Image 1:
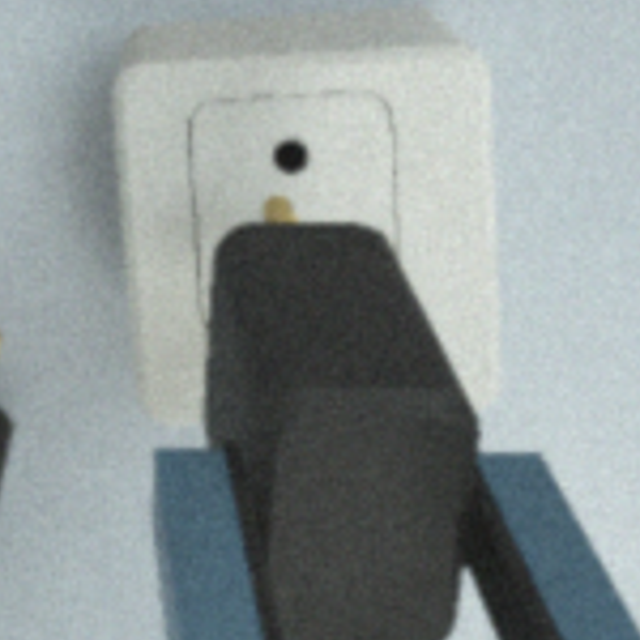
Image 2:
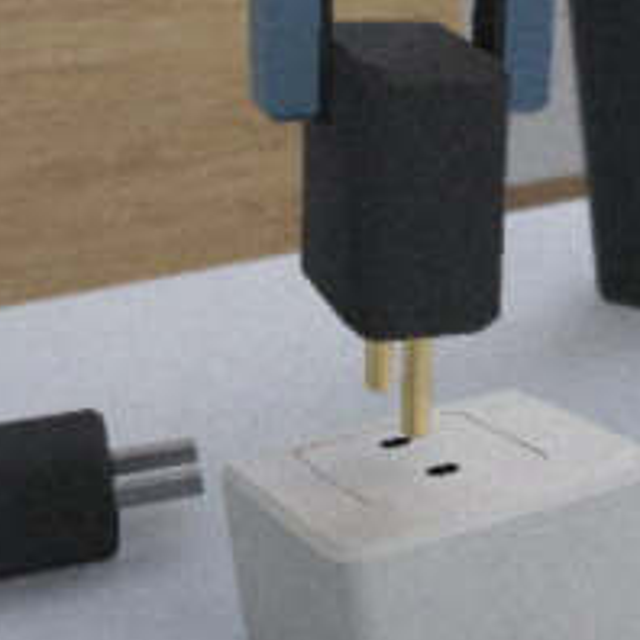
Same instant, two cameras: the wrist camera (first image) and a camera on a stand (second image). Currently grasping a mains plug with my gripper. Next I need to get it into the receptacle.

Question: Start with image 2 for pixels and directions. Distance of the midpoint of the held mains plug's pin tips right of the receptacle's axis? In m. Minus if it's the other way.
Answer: -0.003
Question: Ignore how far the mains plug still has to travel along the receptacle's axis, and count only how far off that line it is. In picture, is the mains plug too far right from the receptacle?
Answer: No
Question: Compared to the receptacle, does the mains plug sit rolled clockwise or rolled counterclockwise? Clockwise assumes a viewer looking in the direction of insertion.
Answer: Clockwise
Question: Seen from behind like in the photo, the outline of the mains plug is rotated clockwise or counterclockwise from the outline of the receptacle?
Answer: clockwise
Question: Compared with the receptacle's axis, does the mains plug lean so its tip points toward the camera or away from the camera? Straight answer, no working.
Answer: Away
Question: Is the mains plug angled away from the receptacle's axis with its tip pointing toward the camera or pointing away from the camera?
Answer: Away
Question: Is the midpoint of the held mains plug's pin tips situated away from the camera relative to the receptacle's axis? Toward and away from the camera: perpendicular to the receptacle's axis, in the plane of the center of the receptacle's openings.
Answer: No
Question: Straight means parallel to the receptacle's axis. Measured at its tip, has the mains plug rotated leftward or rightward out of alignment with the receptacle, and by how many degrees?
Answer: Leftward, 8°
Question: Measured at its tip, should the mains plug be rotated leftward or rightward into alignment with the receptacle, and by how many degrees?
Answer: Rightward, 8°
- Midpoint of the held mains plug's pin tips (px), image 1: (272, 266)
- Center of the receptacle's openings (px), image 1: (294, 217)
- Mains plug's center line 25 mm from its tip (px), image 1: (303, 362)
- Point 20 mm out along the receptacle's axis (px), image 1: (306, 263)
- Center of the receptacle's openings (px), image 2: (418, 455)
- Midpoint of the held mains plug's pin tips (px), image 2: (396, 409)
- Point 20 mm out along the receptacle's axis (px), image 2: (403, 337)
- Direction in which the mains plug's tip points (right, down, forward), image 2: [-0.09, 0.94, 0.32]
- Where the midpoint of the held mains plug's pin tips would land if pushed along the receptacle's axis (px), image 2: (404, 468)
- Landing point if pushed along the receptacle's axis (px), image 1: (268, 244)
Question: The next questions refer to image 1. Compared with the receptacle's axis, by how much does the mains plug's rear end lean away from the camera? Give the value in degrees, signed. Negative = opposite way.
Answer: 10
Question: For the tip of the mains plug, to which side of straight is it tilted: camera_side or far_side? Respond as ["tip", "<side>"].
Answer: ["tip", "camera_side"]
